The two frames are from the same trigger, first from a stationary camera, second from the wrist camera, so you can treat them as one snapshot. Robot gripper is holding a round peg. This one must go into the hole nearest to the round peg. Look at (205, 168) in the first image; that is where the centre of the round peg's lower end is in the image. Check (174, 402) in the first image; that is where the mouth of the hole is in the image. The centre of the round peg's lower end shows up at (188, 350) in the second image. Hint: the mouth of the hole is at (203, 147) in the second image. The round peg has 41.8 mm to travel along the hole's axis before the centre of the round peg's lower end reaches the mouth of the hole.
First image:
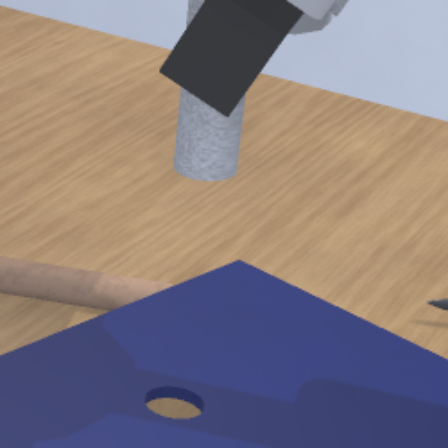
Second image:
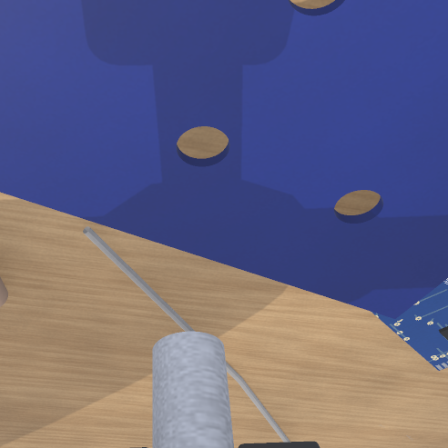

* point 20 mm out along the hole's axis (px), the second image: (209, 225)
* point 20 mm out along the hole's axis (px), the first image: (190, 300)
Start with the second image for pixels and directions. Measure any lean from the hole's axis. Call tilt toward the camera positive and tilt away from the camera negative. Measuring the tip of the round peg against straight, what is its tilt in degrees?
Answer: +2°
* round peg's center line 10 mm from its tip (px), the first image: (211, 109)
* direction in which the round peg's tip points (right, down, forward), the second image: [-0.04, -0.65, 0.76]
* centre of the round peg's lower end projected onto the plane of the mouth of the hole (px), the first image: (171, 388)
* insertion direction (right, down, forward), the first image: [-0.07, 0.86, 0.50]
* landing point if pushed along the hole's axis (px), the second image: (181, 153)
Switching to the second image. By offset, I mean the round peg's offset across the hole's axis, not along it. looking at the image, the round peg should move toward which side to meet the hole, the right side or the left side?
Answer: the right side
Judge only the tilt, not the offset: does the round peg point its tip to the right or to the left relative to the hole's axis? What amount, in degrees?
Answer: left, 1°
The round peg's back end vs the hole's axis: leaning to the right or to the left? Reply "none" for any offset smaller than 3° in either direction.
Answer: none
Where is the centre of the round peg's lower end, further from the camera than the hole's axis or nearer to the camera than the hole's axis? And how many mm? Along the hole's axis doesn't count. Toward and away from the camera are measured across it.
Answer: further, 1.3 mm
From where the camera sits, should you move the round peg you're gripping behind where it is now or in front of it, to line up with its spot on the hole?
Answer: In front
